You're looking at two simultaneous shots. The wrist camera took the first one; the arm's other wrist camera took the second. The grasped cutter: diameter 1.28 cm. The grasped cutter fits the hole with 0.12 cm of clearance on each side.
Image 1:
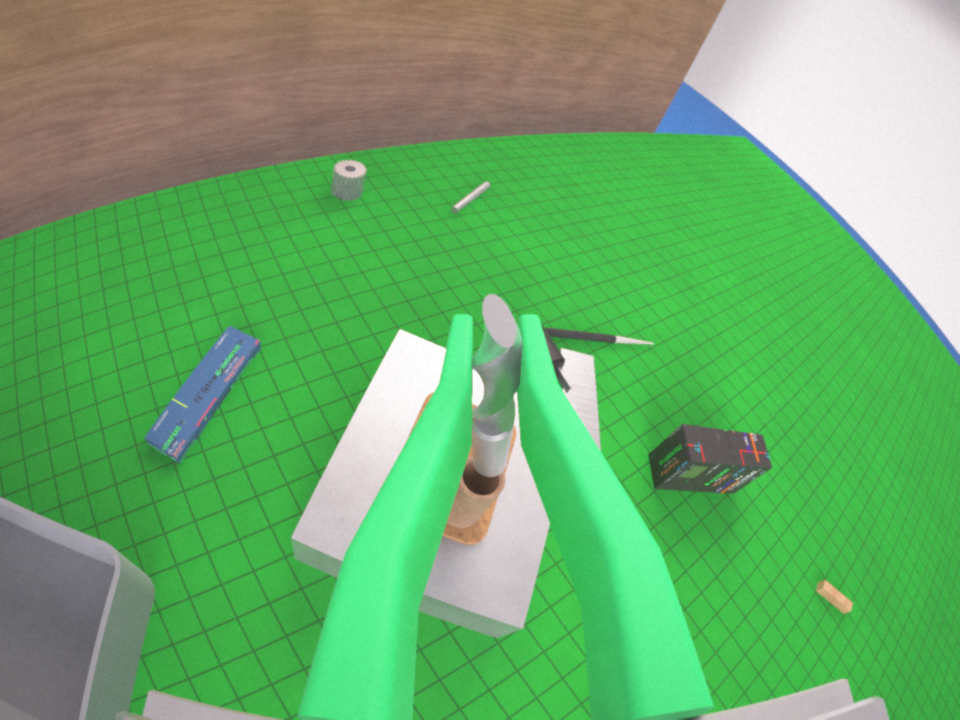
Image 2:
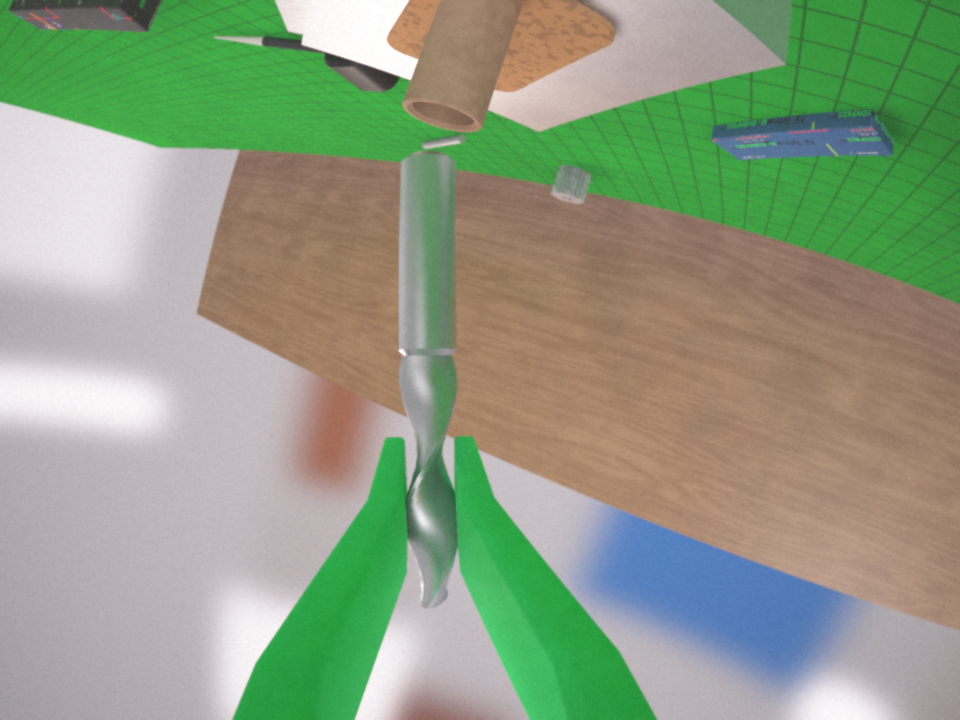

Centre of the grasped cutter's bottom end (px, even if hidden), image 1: (489, 461)
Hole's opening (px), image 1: (481, 476)
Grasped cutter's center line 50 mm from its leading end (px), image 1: (493, 414)
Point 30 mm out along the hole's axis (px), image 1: (506, 441)
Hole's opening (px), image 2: (441, 116)
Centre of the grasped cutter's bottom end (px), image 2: (428, 159)
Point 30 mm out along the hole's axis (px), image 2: (404, 236)
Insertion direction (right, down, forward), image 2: [0.28, -0.95, -0.12]
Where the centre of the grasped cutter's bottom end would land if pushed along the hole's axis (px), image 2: (441, 118)
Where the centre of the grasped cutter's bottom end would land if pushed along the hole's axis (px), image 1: (481, 472)

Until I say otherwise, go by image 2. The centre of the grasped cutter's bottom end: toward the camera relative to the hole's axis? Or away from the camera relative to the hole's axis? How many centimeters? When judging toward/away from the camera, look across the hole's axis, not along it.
Away, 0.17 cm

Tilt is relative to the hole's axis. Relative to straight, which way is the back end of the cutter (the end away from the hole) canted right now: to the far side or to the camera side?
Camera side

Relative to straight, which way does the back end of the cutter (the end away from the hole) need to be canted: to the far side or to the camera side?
Far side

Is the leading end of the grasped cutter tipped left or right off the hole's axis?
Left

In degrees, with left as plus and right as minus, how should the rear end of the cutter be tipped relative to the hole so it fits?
+15°

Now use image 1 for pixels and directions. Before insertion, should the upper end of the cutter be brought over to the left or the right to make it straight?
right
